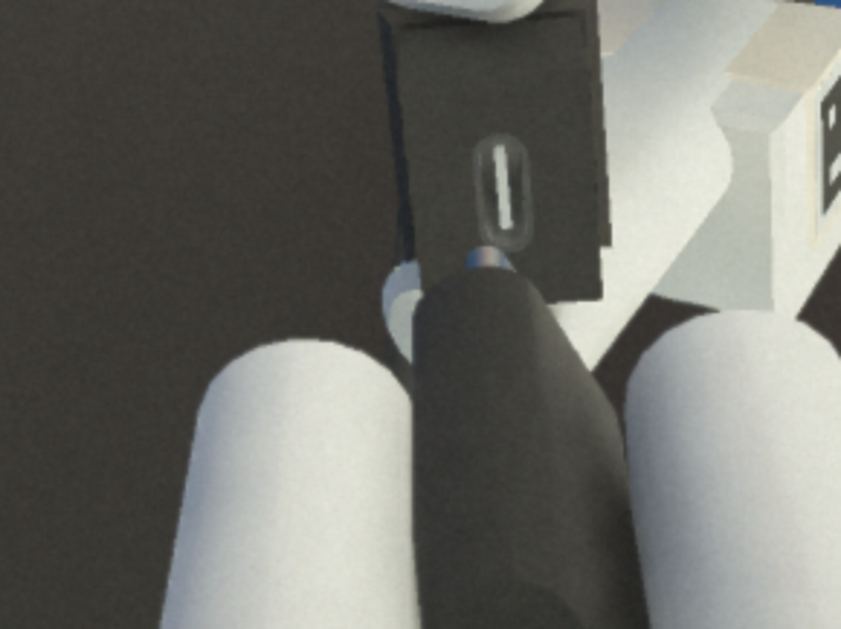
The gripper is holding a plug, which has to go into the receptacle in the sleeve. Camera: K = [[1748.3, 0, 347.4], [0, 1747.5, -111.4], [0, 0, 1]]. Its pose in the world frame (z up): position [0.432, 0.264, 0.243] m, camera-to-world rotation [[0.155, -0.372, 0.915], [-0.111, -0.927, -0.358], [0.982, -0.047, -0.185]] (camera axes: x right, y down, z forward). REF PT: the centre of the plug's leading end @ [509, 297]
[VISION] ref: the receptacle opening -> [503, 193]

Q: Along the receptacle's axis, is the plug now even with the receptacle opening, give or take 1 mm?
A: no
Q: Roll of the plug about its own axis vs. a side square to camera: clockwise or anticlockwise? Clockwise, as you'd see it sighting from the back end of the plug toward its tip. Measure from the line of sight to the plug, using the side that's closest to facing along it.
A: anticlockwise
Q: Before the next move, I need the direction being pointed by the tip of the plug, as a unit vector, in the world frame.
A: [0.99, 0.00, -0.12]
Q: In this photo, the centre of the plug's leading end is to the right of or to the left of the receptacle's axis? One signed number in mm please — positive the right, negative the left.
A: -0.2
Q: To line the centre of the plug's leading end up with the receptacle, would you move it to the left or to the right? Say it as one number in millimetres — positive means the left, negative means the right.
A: -0.2
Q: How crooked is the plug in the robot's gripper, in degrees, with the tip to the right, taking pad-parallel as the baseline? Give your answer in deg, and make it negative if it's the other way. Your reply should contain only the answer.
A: 0.0
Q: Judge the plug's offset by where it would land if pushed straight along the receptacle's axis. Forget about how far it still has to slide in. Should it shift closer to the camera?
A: No
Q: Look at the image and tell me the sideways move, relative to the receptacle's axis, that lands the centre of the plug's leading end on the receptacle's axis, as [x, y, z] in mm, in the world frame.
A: [0.0, -3.6, 0.2]
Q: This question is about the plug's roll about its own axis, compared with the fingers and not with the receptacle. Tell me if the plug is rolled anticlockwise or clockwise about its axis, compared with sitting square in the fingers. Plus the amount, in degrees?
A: anticlockwise, 24.4°
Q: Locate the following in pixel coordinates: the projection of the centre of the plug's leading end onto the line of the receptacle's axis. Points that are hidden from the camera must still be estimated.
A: [517, 347]
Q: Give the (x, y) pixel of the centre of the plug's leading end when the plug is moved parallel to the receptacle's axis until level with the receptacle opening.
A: [496, 149]
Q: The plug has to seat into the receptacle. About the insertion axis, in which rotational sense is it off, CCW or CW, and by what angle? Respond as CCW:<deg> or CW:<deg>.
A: CCW:24.4
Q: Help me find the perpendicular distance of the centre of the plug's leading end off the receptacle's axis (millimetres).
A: 3.6 mm
